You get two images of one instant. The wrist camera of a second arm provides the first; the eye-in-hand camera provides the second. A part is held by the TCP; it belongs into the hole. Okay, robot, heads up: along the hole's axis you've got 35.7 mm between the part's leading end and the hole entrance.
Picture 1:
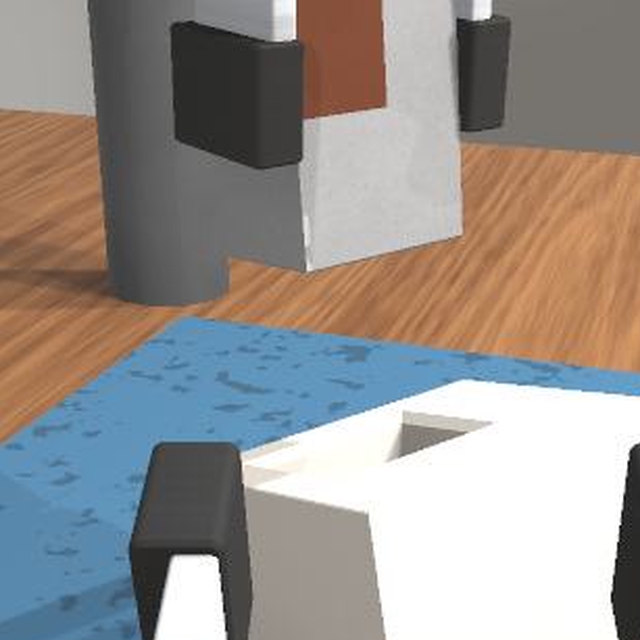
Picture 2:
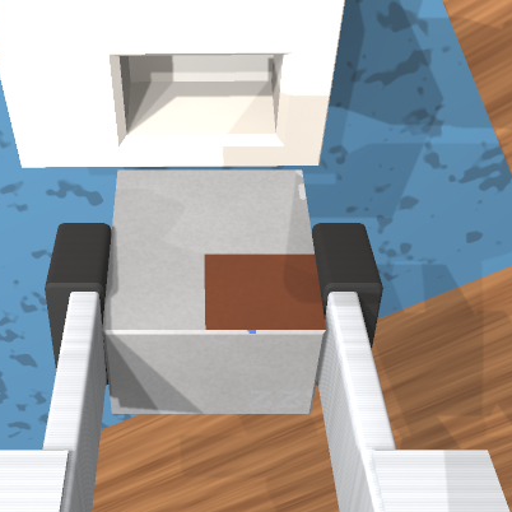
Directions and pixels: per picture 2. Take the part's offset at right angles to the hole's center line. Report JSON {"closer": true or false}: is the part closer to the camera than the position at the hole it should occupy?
{"closer": true}
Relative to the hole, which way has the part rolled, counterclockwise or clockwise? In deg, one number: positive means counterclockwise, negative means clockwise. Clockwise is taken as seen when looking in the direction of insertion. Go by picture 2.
-1
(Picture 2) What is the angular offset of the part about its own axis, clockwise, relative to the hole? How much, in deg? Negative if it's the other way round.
1
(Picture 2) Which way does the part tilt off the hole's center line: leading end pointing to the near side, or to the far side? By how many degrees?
7° to the far side
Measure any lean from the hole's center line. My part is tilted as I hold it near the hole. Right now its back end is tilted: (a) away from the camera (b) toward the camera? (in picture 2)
b
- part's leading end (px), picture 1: [345, 247]
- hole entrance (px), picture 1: [371, 442]
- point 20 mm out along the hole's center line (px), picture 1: [356, 334]
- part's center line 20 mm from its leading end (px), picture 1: [337, 127]
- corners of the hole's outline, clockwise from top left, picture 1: [256, 461], [400, 413], [483, 424], [337, 476]
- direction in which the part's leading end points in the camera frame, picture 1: [0.05, 0.91, 0.42]
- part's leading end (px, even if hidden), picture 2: [208, 213]
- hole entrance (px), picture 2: [201, 102]
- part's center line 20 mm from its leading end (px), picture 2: [210, 284]
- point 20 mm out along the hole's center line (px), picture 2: [201, 164]
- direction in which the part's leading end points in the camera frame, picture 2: [0.00, -0.72, 0.69]
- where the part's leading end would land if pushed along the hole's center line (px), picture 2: [207, 96]
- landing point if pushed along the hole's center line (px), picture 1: [372, 445]
